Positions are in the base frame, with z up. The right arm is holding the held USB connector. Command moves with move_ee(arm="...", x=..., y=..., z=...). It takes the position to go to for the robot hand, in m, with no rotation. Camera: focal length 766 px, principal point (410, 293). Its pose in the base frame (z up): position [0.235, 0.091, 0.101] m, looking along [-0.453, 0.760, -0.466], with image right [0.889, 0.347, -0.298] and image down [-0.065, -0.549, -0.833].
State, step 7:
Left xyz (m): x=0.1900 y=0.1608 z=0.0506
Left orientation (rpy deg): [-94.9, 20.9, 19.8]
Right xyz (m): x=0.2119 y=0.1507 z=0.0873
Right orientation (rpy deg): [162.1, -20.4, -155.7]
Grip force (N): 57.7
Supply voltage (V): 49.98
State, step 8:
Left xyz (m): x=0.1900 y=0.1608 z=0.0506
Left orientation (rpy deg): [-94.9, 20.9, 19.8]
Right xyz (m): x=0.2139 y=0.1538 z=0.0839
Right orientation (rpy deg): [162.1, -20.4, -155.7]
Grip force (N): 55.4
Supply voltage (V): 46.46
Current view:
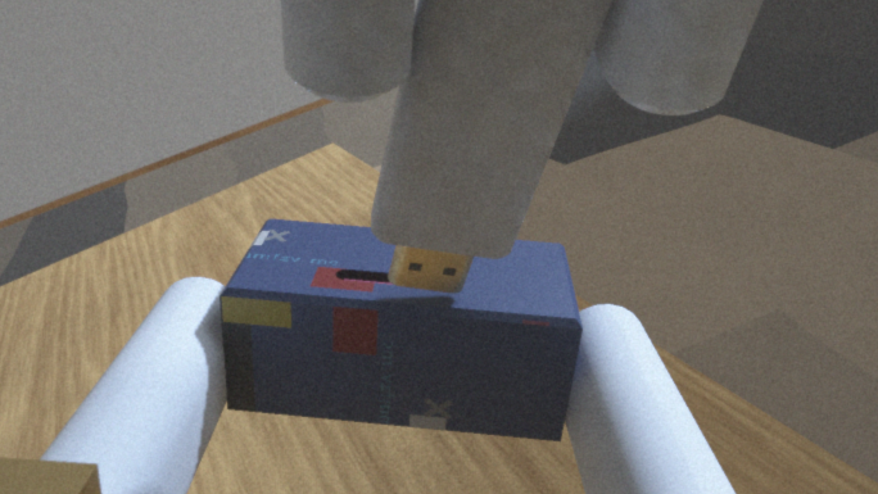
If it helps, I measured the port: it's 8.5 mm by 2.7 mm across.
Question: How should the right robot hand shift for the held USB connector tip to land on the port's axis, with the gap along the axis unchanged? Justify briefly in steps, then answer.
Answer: Now at x=0.2139 y=0.1538 z=0.0839
Move by x=-0.0063 y=0.0014 z=0.0020
x: 0.2139 - 0.0063 = 0.2076
y: 0.1538 + 0.0014 = 0.1552
z: 0.0839 + 0.0020 = 0.0859
=> move_ee(arm="right", x=0.2076, y=0.1552, z=0.0859)
